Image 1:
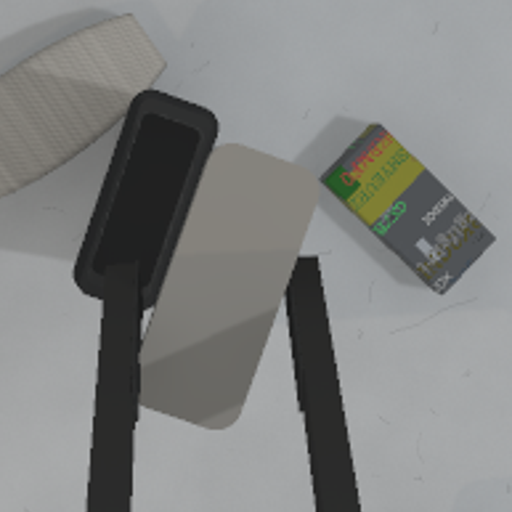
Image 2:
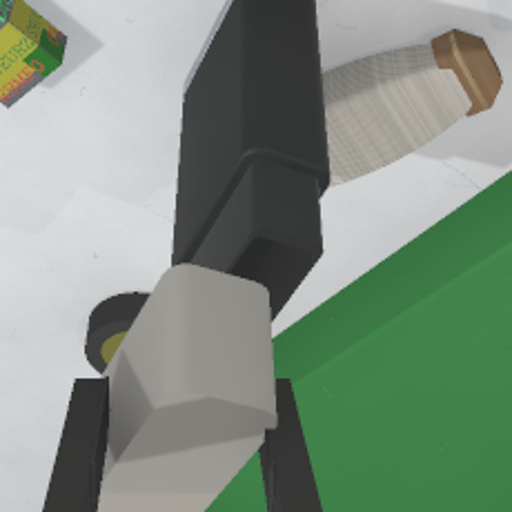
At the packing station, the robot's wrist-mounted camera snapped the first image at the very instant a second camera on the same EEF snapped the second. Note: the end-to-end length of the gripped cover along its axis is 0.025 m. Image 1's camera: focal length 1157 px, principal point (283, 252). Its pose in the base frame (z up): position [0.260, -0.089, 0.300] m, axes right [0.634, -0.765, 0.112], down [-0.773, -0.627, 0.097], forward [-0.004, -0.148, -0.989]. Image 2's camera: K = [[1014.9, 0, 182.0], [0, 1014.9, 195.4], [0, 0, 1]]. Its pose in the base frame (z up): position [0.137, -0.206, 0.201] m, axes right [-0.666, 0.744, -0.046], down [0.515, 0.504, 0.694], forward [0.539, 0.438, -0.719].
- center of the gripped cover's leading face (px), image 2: (174, 349)
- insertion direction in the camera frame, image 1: [-0.11, -0.10, 0.99]
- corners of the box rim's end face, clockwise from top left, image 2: (256, 225), (327, 248), (238, 367), (174, 349)

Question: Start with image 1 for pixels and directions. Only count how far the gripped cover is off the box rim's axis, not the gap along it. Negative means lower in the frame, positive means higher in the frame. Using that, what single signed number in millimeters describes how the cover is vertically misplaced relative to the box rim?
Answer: -11 mm

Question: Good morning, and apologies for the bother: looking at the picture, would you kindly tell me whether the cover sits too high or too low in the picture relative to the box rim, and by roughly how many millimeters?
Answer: Too low, by 11 mm

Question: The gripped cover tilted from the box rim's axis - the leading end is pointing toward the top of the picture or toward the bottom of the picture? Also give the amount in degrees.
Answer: down, 1°
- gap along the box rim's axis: 21 mm
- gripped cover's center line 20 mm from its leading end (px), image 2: (171, 449)
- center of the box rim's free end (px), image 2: (246, 301)

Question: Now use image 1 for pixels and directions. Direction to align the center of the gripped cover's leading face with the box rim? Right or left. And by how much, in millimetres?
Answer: left, 14 mm
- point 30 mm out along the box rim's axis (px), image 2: (246, 431)
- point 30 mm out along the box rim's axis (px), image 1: (144, 215)
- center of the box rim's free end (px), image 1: (145, 205)
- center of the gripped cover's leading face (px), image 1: (221, 272)
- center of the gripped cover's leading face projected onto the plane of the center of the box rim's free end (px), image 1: (214, 260)

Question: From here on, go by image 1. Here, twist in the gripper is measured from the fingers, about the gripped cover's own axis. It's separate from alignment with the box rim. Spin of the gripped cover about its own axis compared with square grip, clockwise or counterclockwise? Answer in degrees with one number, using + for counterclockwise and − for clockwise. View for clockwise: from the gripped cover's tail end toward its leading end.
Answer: -22
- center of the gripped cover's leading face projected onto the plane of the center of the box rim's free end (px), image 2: (179, 260)
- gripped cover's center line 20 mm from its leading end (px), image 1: (224, 284)

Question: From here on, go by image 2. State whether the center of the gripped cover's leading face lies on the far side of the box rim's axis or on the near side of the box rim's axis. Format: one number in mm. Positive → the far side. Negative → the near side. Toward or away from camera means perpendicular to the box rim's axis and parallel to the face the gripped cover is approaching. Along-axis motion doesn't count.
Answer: -11

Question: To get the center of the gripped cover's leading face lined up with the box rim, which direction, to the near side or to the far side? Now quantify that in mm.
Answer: far side, 11 mm

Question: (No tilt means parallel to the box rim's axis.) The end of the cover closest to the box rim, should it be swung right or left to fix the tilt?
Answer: It should be swung right.
